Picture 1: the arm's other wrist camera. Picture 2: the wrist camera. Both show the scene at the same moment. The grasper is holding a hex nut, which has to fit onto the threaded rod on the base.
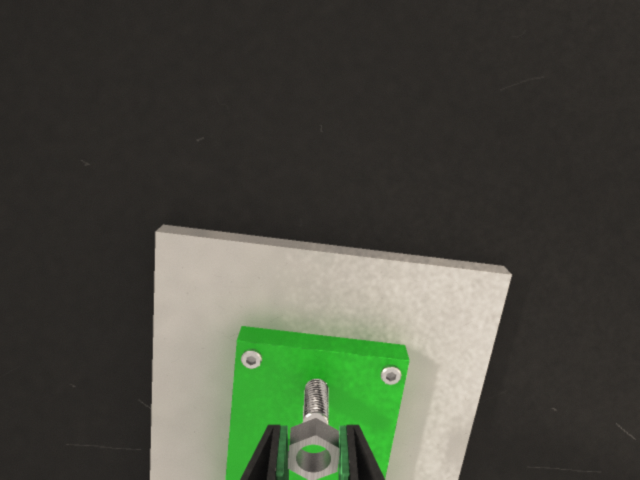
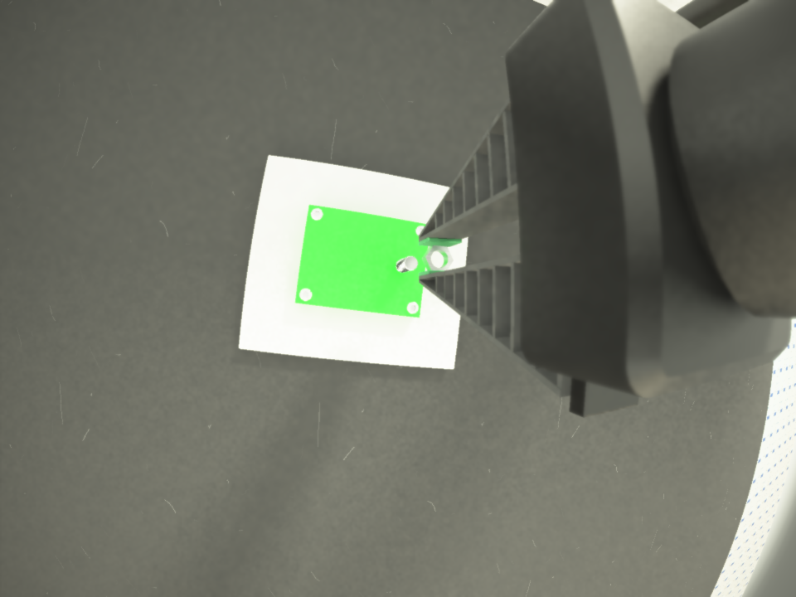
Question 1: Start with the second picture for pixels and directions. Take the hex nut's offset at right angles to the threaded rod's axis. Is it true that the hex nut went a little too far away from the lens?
Yes
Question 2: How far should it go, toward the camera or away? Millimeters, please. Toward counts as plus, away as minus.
+7.5 mm
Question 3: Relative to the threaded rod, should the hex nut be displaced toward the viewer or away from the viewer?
Toward the viewer
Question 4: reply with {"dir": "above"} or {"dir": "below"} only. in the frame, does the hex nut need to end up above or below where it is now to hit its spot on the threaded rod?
{"dir": "above"}
